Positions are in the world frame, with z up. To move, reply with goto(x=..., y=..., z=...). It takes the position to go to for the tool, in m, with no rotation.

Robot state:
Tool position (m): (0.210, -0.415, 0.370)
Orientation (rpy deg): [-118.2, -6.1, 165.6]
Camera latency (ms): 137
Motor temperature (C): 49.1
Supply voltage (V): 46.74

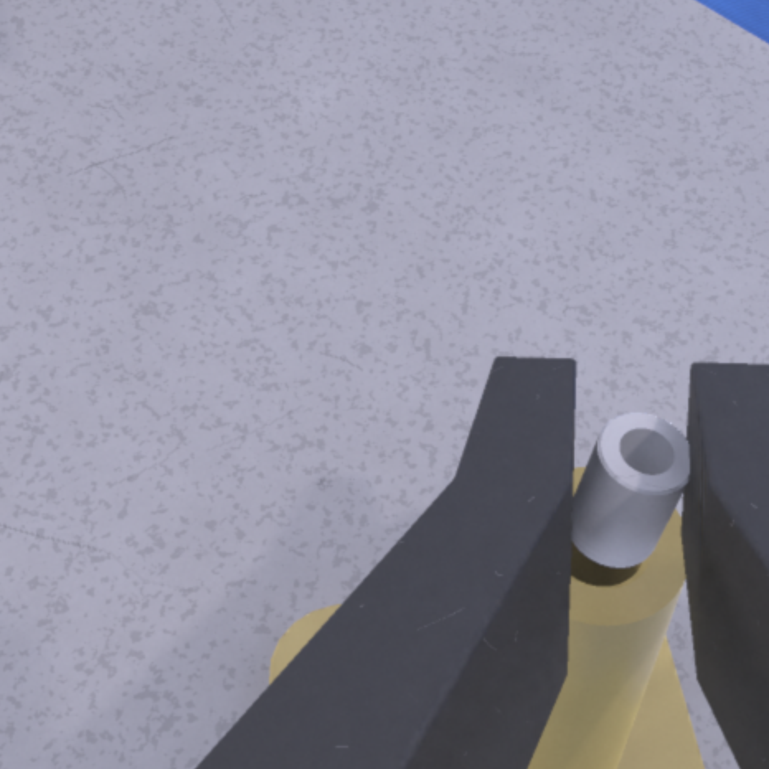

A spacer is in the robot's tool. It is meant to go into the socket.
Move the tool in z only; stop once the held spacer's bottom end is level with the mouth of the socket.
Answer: goto(x=0.210, y=-0.415, z=0.359)
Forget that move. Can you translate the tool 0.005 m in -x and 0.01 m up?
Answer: goto(x=0.205, y=-0.415, z=0.380)
